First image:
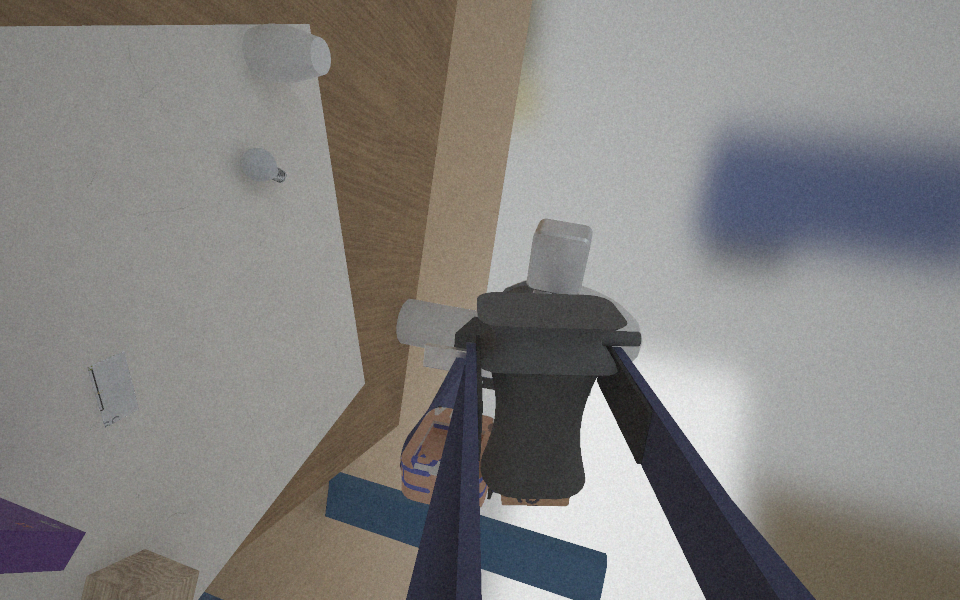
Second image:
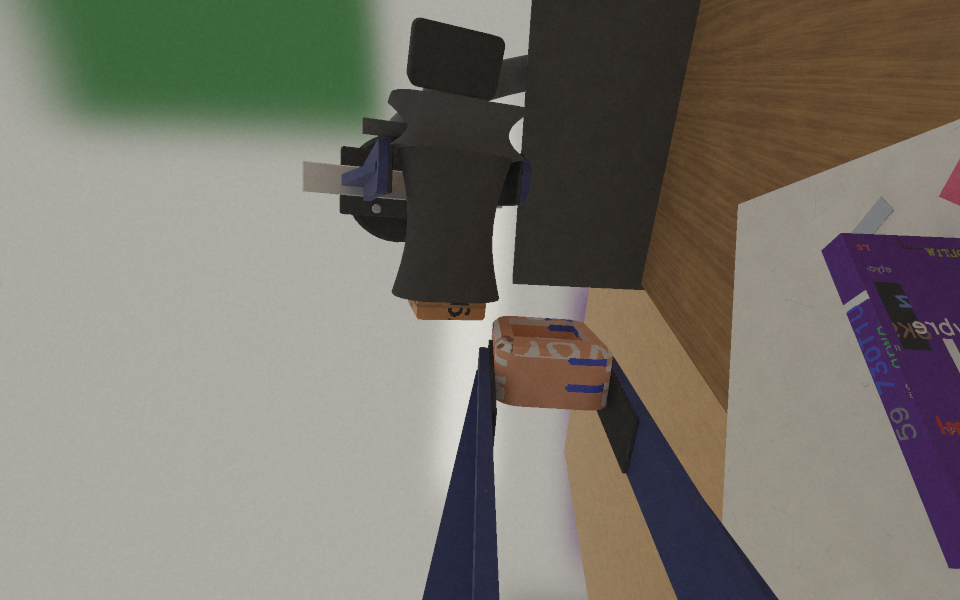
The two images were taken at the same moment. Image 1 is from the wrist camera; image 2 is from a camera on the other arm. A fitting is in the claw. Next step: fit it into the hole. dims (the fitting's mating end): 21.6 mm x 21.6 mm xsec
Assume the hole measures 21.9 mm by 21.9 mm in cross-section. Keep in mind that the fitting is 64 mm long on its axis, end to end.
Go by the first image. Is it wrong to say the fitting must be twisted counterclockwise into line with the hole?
Yes

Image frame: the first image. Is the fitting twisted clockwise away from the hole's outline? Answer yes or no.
No

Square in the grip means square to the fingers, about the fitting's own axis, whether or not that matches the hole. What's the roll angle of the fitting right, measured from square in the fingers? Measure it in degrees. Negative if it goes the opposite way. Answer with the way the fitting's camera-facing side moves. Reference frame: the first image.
0

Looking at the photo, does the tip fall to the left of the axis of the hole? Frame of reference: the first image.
No

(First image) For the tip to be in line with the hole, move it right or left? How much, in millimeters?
29.8 mm left

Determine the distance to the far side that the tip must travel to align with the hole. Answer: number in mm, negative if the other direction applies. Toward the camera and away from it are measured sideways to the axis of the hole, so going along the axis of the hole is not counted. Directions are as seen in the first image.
17.0

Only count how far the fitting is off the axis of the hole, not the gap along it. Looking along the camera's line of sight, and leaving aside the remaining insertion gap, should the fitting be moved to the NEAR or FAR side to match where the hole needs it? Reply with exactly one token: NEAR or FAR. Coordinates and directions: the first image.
FAR

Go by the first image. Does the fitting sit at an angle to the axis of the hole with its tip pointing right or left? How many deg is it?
1° right

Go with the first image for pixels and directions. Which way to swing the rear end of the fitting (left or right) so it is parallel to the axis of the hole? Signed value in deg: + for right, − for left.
1
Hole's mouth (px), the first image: [451, 442]
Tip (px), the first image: [530, 482]
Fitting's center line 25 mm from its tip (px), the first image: [536, 421]
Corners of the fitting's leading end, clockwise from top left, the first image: [499, 460], [555, 461], [566, 506], [502, 505]
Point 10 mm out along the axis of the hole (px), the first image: [451, 420]
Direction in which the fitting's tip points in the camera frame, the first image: [-0.04, 0.93, 0.36]
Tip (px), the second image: [444, 312]
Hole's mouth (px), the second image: [546, 328]
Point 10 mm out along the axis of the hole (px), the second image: [549, 296]
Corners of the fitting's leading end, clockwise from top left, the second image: [409, 305], [466, 306], [482, 320], [417, 319]
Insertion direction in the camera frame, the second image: [-0.07, 0.98, 0.20]
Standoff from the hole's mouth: 0.3 mm
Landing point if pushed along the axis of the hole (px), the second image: [444, 313]
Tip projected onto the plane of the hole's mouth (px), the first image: [530, 482]

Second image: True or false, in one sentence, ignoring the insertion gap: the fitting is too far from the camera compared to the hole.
True, it is too far from the camera.
